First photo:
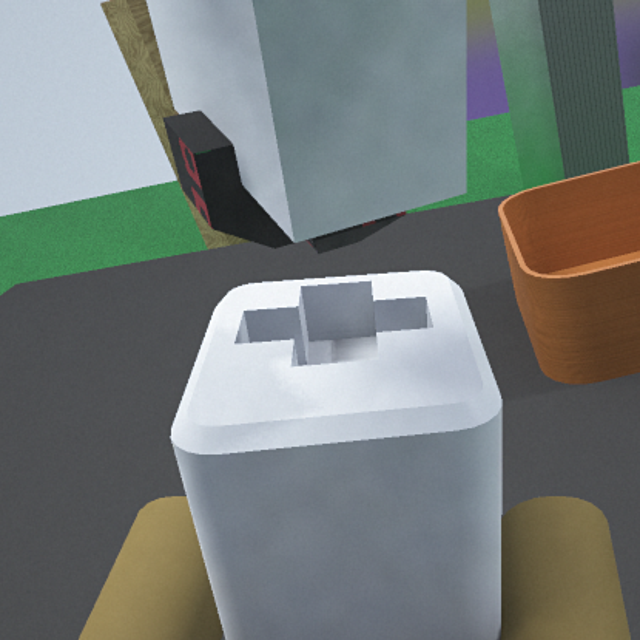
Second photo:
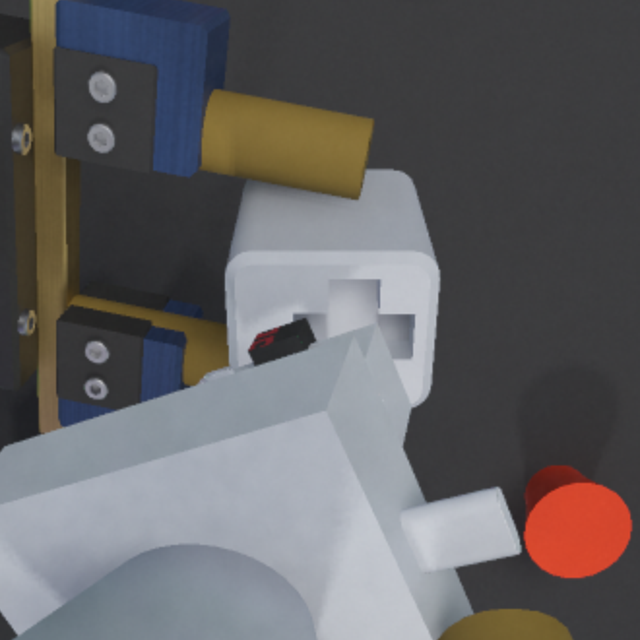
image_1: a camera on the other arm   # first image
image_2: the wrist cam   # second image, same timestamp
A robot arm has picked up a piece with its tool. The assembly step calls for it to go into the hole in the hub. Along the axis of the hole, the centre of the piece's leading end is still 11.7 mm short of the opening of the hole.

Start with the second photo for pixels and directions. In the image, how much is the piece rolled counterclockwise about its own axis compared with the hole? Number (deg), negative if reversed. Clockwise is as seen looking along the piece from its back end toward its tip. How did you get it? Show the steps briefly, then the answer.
Across its tip, its midline runs from [286, 378] to [342, 361]
Matched to the hole, that would run from [284, 366] to [344, 372]
So it's rolled about 24° counterclockwise
=> +24
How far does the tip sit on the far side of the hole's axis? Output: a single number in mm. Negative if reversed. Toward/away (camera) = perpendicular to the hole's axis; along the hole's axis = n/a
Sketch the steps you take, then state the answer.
The second photo: tip at [314, 369], hole at [353, 336]
The first photo: tip at [317, 225], hole at [335, 318]
Let g be the gap along the axis, d the offset away from the second photo's camera, and s the offset to the right in the second photo
s ≈ -6.1 mm
In the second photo it looks 4.3 mm out along the axis: 0.43 g + 0.9 d + 0.04 s = 4.3
In the first photo it looks 8.1 mm out along the axis: 0.91 g + 0.41 s = 8.1
Solving: g = 11.6 mm, d = -0.5 mm
=> -0.5
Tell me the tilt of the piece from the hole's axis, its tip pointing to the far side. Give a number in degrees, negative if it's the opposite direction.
+1
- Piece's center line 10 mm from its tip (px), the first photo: [299, 108]
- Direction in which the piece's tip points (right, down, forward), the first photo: [0.00, 0.75, 0.66]
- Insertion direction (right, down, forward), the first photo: [0.02, 0.86, 0.51]
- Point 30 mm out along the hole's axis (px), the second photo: [360, 436]
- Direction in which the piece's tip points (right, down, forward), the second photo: [0.20, -0.54, 0.82]
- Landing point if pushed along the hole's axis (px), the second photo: [314, 335]
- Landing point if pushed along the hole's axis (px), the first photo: [332, 346]
